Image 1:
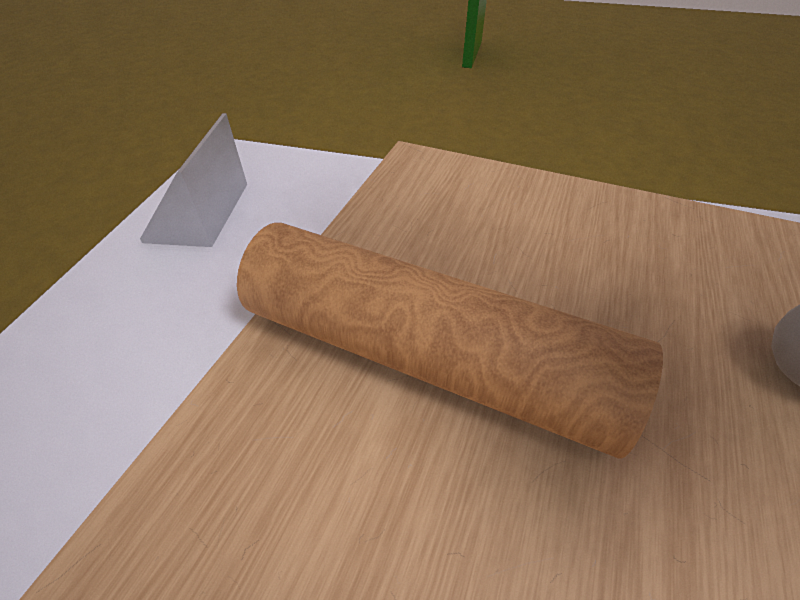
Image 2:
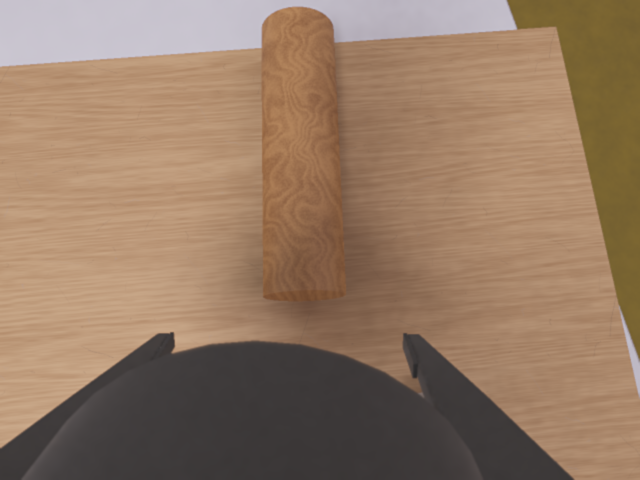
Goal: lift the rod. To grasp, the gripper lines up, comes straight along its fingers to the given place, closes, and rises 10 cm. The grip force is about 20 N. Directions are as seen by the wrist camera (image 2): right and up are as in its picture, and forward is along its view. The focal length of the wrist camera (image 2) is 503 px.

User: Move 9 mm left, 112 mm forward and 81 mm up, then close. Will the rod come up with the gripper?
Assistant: Yes.
